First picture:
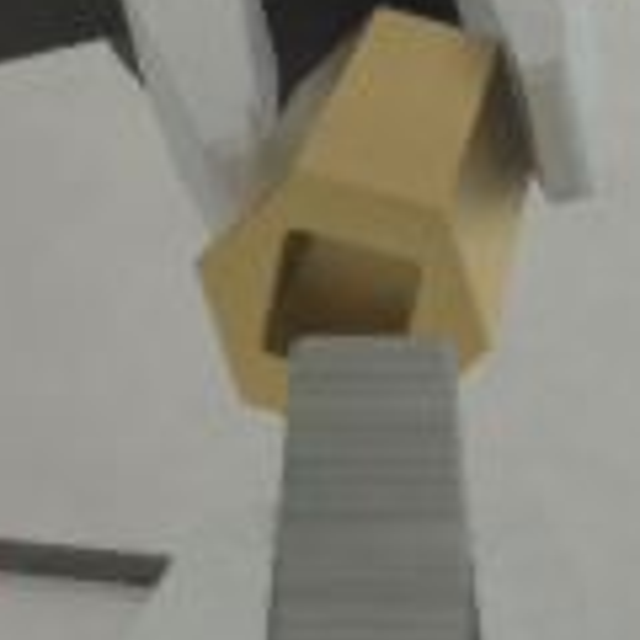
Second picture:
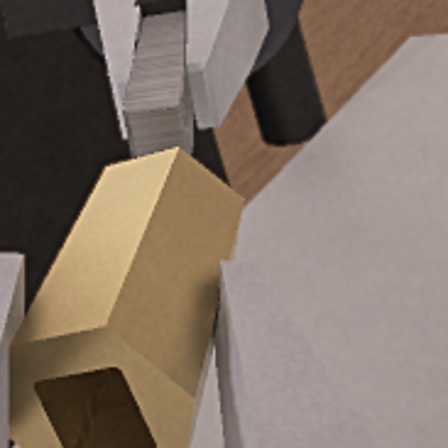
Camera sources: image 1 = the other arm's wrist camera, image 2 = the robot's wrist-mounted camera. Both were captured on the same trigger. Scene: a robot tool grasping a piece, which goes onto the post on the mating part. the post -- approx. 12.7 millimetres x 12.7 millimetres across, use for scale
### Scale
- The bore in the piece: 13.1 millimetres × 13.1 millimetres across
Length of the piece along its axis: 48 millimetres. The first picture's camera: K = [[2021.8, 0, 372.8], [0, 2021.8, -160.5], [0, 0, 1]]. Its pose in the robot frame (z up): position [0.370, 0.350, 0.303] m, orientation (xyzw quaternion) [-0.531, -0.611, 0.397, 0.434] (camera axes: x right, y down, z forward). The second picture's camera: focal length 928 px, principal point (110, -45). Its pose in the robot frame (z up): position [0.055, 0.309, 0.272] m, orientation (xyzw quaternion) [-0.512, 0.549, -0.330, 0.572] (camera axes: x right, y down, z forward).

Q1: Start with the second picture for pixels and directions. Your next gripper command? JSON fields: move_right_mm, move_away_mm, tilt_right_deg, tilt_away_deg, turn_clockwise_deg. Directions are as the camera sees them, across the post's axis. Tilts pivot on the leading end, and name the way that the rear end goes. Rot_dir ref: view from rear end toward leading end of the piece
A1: {"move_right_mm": -4.1, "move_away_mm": -3.6, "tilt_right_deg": 9, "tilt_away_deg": -3, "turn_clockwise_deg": 12}
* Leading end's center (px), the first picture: (340, 308)
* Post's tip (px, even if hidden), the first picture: (373, 402)
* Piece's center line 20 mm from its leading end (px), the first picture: (376, 220)
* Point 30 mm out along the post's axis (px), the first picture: (373, 241)
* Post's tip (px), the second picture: (156, 132)
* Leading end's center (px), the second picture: (169, 216)
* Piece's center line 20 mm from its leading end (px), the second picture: (144, 285)
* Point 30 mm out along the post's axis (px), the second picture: (146, 208)
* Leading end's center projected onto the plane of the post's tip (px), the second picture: (175, 151)
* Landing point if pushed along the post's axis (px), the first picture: (335, 455)
